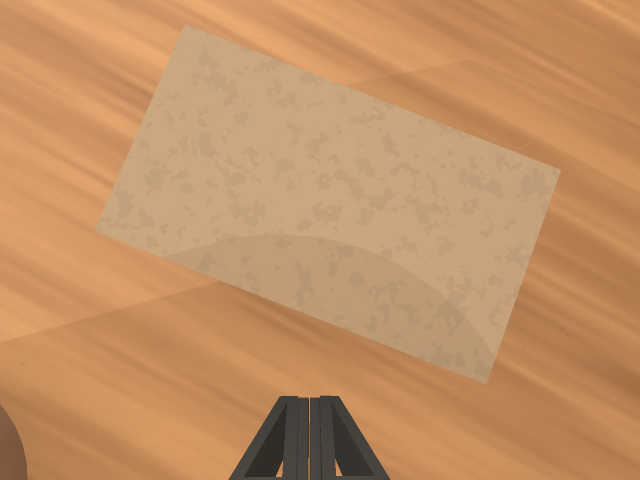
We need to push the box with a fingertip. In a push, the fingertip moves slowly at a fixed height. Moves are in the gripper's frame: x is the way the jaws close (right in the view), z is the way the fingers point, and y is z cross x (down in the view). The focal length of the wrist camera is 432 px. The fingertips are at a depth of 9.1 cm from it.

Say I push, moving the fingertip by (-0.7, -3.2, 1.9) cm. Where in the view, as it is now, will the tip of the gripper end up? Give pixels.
(279, 244)

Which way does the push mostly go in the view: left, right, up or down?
up

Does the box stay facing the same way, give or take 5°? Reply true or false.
false

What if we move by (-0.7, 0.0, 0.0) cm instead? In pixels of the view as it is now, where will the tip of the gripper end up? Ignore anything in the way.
(275, 418)

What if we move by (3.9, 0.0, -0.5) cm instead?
(499, 437)

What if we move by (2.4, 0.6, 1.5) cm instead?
(404, 386)
